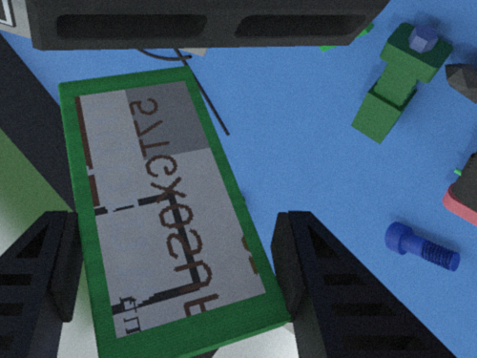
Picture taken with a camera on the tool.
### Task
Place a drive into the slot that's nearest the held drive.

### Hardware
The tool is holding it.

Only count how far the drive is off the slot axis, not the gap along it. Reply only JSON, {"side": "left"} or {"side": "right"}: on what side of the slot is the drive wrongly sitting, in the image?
{"side": "left"}
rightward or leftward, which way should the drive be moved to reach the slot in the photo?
rightward
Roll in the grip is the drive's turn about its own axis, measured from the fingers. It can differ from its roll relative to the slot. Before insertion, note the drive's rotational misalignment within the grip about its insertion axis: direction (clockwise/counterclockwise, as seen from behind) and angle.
Clockwise, 8°
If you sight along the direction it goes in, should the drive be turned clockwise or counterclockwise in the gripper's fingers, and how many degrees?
Counterclockwise, 8 degrees
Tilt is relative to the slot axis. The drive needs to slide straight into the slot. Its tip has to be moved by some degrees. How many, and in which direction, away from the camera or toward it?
11 degrees, toward the camera.
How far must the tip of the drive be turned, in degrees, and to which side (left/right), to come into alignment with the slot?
8 degrees, right
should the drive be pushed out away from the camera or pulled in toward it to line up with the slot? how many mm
pulled in toward the camera, 8 mm
